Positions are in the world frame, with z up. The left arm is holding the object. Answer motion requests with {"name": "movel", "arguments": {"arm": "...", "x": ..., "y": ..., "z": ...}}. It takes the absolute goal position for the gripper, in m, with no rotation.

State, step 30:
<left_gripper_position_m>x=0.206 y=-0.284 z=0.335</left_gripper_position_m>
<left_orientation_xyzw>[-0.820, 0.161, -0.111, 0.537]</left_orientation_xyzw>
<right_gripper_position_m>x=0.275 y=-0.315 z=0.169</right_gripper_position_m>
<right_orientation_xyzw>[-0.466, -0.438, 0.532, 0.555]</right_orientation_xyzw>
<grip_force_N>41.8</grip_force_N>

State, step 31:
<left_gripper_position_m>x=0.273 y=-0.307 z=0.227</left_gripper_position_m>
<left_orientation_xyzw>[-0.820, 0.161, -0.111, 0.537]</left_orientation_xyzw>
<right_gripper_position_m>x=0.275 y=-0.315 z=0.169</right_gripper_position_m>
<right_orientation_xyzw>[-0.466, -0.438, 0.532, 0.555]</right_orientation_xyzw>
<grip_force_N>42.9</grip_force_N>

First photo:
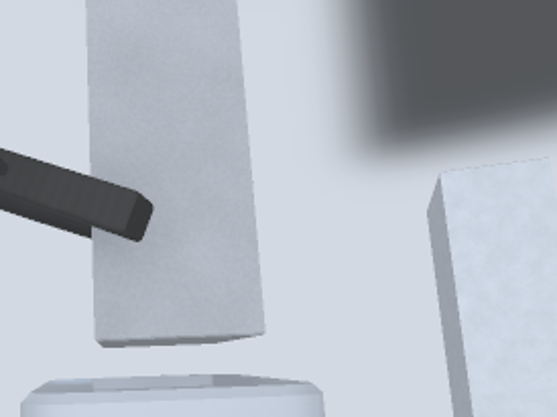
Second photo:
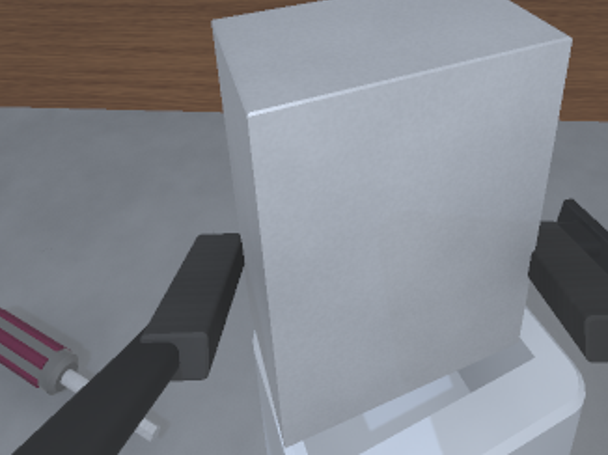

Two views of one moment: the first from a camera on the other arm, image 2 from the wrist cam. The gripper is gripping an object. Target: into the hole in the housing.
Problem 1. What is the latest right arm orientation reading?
[-0.466, -0.438, 0.532, 0.555]
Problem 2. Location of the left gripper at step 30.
x=0.206 y=-0.284 z=0.335
